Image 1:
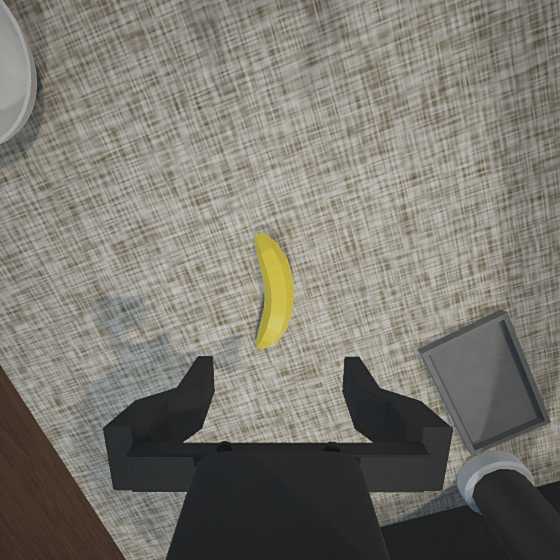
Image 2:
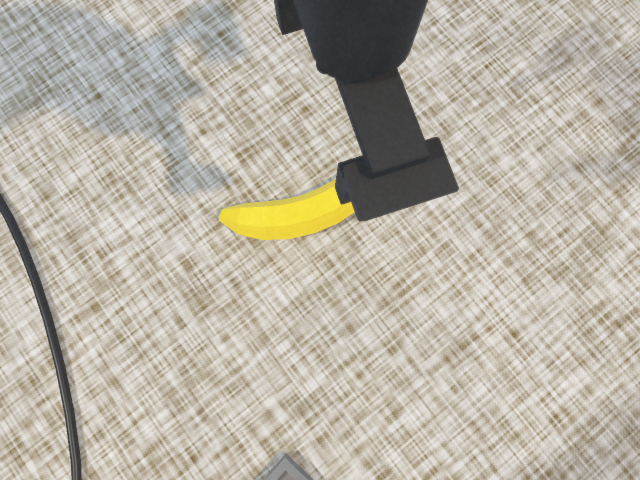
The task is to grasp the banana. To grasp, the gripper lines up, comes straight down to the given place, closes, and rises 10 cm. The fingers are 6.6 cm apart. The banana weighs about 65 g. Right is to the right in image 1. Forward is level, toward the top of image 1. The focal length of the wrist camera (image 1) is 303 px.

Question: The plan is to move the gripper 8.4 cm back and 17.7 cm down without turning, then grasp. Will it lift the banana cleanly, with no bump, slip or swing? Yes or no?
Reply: No

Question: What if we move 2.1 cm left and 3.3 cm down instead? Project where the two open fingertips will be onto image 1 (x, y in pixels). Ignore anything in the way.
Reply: (190, 344) and (297, 344)

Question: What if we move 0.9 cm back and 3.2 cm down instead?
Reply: (225, 358) and (332, 358)
